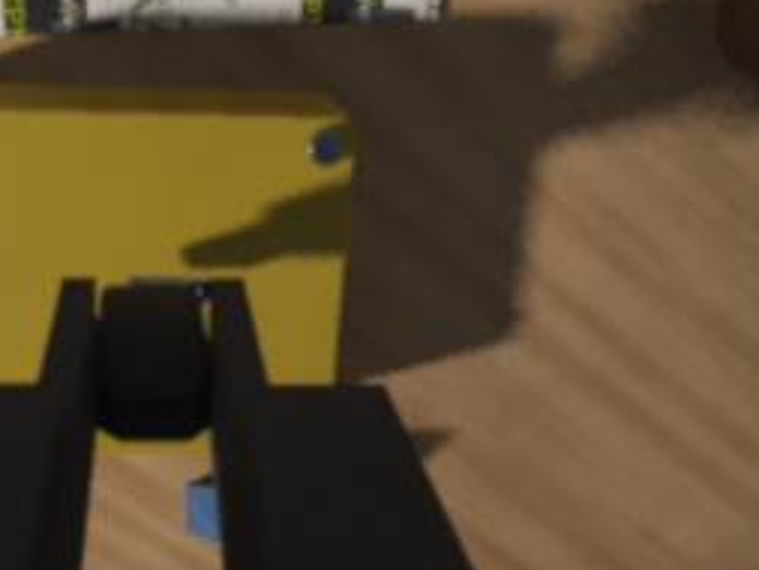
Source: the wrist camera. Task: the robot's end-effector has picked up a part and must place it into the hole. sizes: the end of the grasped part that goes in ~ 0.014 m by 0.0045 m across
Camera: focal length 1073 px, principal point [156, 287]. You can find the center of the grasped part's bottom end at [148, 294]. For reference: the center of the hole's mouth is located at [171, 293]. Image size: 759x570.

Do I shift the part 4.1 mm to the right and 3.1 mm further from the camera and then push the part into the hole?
Yes. It's already straight, so go ahead.
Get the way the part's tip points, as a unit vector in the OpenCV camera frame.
[-0.02, -0.35, 0.94]
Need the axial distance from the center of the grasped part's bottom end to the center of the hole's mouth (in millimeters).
7.7
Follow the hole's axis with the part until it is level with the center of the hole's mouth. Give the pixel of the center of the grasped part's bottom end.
[147, 280]
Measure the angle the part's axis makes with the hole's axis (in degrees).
0.8
